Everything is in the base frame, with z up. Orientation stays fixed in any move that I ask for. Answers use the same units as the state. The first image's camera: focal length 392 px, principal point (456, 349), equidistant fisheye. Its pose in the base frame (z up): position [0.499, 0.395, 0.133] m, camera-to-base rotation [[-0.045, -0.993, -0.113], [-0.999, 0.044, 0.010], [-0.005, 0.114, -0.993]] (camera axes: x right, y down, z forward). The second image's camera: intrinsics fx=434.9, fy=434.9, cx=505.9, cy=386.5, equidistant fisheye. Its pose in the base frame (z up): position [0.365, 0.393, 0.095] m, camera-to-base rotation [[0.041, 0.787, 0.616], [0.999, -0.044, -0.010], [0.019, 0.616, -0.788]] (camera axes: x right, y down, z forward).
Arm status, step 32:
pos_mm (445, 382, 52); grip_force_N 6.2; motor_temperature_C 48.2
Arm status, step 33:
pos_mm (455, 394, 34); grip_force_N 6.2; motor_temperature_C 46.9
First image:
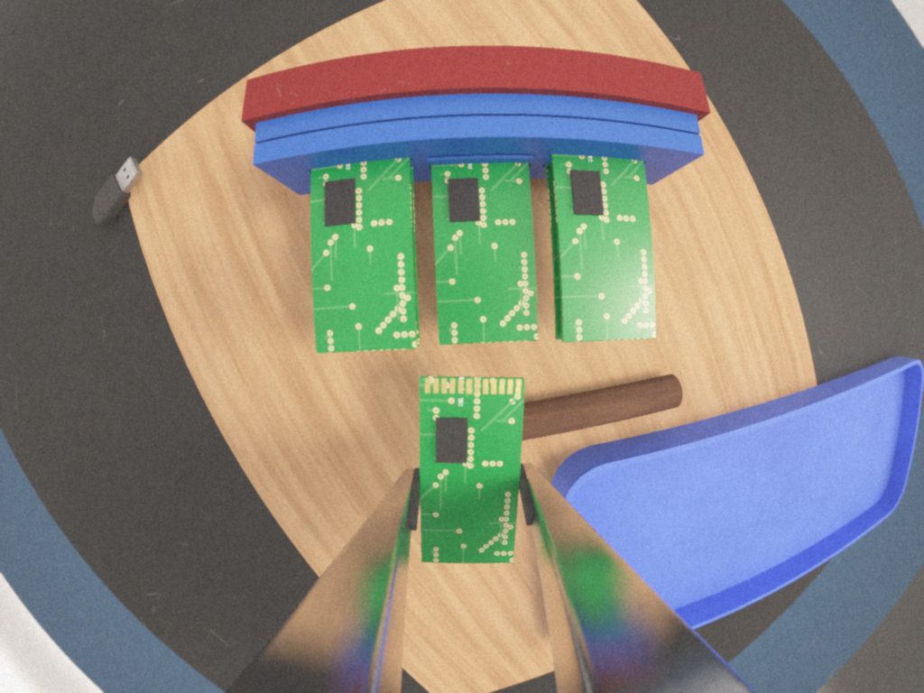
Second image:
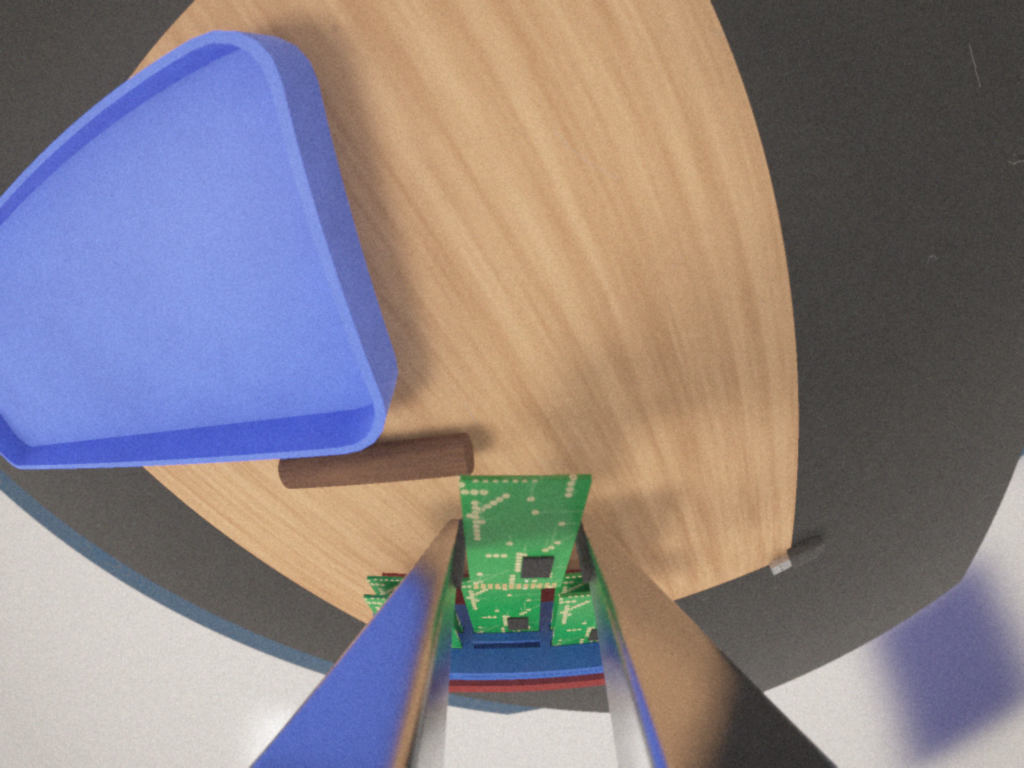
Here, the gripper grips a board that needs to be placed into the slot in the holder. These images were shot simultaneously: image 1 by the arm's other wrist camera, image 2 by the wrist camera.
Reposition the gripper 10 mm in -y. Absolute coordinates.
(455, 384, 34)
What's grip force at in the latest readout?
6.2 N
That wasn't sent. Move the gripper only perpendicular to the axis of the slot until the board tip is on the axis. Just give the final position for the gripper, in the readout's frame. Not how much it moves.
(455, 389, 34)
